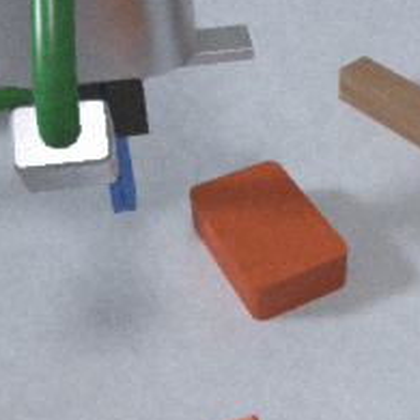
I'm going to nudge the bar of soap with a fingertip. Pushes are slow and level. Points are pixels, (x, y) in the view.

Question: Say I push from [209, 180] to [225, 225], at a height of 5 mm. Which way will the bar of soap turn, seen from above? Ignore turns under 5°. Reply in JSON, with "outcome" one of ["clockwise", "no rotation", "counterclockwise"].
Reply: {"outcome": "counterclockwise"}
